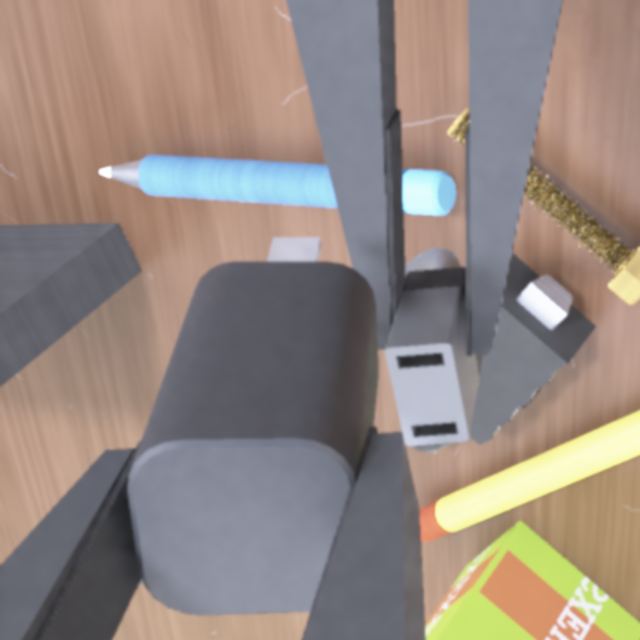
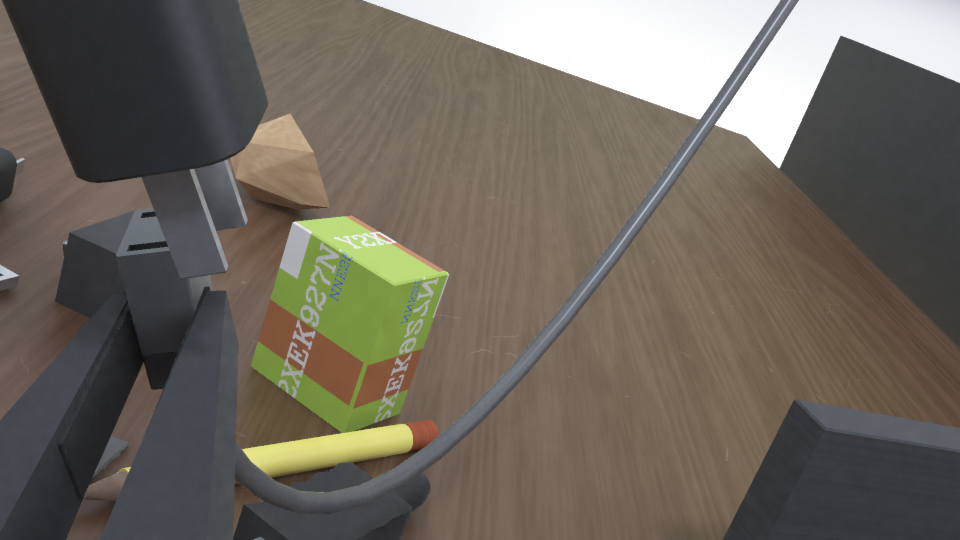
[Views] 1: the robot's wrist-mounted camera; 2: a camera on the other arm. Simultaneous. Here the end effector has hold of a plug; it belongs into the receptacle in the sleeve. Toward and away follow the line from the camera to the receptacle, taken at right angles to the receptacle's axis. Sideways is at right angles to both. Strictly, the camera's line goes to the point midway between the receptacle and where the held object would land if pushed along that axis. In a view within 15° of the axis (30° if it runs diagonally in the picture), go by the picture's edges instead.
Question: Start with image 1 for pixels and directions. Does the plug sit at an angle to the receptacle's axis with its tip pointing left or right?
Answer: left
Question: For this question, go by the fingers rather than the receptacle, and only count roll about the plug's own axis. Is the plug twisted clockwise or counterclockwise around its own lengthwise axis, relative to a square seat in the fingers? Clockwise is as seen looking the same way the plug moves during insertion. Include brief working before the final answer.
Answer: Across its tip, its midline runs from [277, 282] to [323, 282]
Square in the fingers, that would run from [277, 285] to [322, 279]
So it's rolled about 8° clockwise
Answer: clockwise
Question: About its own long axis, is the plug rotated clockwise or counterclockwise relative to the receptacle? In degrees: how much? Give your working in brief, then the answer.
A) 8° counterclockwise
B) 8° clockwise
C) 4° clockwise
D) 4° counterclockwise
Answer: Across its tip, its midline runs from [277, 282] to [323, 282]
Matched to the receptacle, that would run from [277, 285] to [322, 279]
So it's rolled about 8° clockwise
Answer: B
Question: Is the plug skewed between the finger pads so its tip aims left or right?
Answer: left
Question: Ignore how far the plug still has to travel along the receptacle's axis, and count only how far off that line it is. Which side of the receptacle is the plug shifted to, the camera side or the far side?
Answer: The camera side, 16.6 mm.
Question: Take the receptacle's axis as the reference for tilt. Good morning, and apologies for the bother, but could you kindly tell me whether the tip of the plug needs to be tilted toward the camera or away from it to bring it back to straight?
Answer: Toward
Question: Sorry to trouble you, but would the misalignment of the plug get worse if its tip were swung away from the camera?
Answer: Yes
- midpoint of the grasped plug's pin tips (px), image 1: [300, 282]
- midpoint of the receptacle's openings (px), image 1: [427, 395]
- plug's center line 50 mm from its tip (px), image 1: [260, 468]
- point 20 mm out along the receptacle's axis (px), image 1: [410, 471]
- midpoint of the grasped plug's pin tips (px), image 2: [216, 250]
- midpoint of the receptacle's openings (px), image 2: [157, 228]
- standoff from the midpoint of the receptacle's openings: 6.3 mm
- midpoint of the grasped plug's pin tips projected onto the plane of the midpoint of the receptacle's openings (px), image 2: [224, 290]
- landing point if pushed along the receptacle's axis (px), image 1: [308, 261]
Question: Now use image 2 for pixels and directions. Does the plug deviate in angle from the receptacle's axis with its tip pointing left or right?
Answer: right
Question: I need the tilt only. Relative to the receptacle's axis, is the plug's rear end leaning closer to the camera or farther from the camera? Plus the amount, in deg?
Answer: closer, 1°
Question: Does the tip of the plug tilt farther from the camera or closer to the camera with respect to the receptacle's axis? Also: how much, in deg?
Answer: farther, 1°
